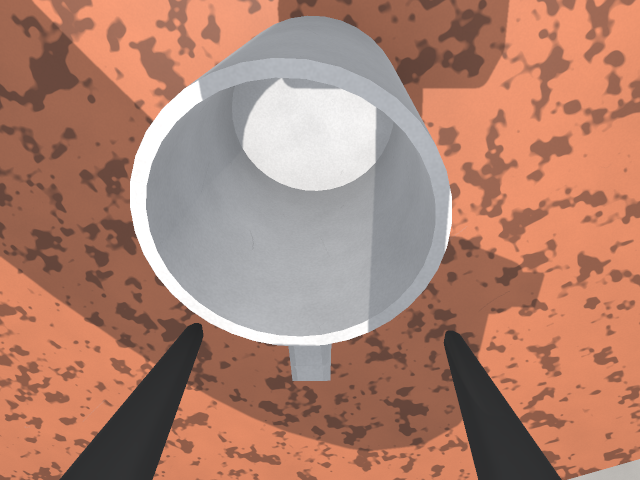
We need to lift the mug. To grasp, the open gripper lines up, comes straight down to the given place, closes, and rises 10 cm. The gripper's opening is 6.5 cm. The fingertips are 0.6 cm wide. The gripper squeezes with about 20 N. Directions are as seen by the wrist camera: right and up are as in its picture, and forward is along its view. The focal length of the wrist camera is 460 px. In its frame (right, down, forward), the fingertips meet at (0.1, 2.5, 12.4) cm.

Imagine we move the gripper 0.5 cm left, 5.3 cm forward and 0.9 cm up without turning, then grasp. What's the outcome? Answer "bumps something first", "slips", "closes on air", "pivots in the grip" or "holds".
holds

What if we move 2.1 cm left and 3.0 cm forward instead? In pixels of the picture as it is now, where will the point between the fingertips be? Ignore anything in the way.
(258, 315)

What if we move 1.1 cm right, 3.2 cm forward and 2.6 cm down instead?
(353, 390)
